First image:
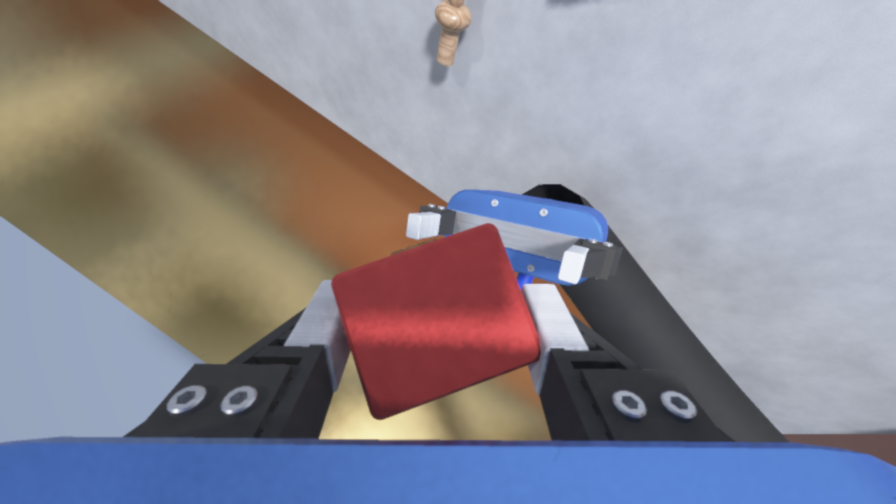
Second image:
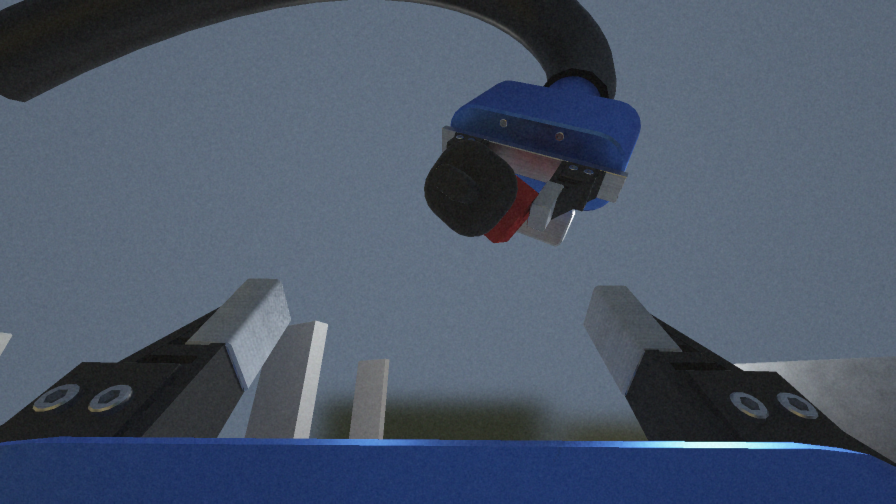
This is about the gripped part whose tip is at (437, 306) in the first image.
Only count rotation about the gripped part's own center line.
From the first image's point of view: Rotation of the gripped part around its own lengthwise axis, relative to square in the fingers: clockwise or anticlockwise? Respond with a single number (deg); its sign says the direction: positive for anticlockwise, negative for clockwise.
20

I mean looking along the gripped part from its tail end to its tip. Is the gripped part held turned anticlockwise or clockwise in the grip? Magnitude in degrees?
Anticlockwise, 20°
